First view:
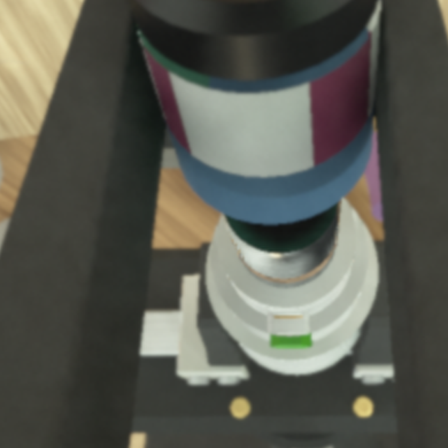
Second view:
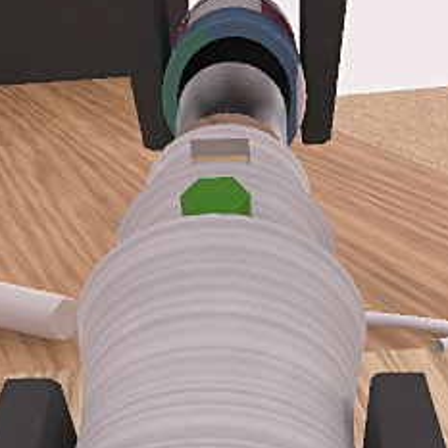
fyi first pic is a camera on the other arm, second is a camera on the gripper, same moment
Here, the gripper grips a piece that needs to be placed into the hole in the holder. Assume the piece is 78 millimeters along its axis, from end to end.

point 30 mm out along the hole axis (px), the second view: (231, 164)
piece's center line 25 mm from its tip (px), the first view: (287, 241)
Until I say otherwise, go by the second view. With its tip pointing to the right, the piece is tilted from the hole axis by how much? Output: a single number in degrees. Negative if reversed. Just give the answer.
0.6
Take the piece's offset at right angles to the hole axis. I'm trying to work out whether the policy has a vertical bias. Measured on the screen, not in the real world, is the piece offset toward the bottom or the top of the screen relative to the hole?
Top
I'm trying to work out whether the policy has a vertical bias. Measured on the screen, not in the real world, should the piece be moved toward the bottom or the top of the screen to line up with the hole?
Bottom
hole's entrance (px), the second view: (234, 100)
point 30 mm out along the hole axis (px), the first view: (289, 256)
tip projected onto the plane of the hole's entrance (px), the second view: (233, 94)
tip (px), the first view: (279, 194)
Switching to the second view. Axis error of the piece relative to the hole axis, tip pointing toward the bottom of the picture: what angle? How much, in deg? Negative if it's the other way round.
-13.8
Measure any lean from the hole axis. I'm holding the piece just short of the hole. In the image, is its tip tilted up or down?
Up
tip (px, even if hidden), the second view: (232, 114)
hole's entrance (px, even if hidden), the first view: (274, 137)
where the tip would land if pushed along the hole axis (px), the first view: (273, 143)
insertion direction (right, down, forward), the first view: [-0.05, -0.65, -0.76]
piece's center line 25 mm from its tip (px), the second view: (227, 222)
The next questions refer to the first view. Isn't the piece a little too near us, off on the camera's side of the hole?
Yes
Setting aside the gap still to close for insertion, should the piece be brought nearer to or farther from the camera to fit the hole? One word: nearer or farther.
farther
